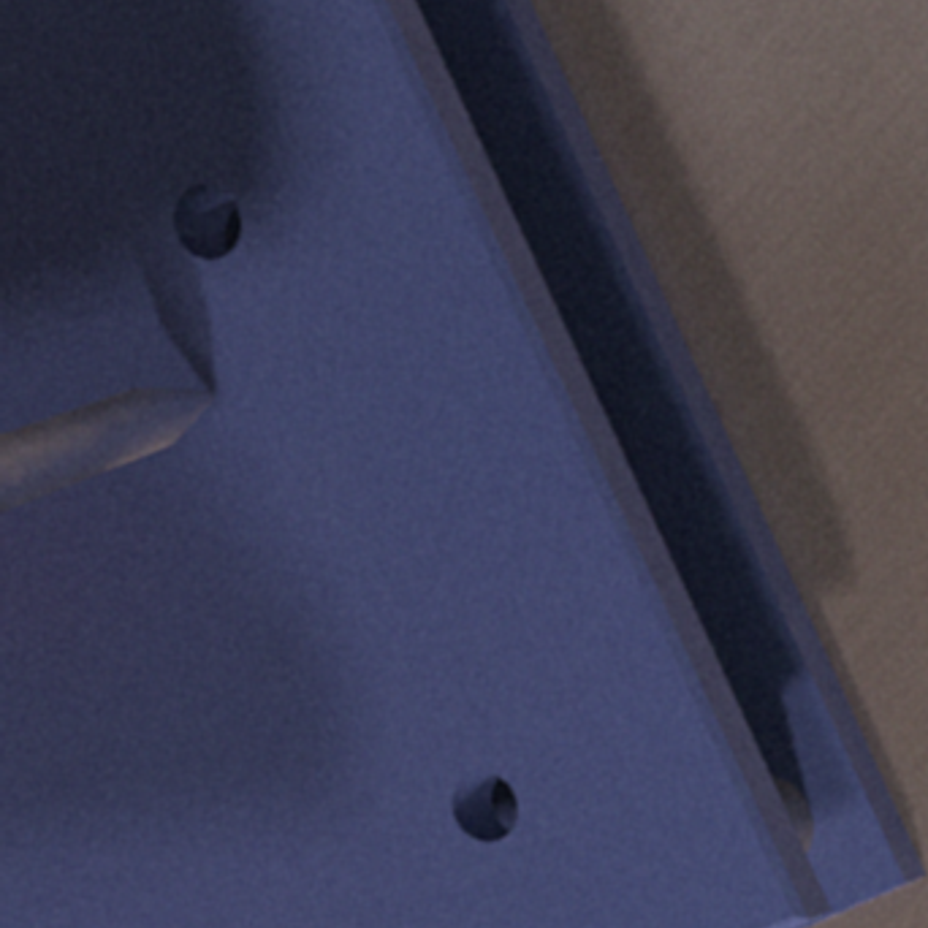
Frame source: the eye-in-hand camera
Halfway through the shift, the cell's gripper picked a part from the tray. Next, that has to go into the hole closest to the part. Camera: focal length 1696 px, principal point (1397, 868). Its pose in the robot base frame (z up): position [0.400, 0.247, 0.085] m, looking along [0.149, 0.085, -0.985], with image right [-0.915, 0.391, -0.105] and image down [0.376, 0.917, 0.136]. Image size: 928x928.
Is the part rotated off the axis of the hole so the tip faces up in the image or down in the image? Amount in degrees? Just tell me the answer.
Up, 21°
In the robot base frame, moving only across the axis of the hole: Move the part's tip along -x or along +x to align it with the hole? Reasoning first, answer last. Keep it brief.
Move down in the image ≈ -7.2 mm, along [0.59, 0.80, 0.00]
Move farther from the camera ≈ 1.2 mm, along [0.80, -0.59, 0.00]
x: -7.2 × 0.59 + 1.2 × 0.8 = -3.3 mm
Answer: -x
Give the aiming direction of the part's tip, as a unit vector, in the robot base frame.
[-0.12, -0.35, -0.93]
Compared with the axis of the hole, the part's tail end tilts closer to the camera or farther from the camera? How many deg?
Closer, 7°
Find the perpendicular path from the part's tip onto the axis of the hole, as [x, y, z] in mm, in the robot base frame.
[-3.3, -6.5, 0.0]
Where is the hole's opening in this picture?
(207, 222)
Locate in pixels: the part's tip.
(210, 395)
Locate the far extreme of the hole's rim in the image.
(174, 214)
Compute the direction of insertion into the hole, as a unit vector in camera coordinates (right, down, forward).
[0.10, -0.14, 0.99]
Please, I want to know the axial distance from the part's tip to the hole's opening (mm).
0.2 mm
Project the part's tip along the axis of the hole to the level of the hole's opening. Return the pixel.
(214, 395)
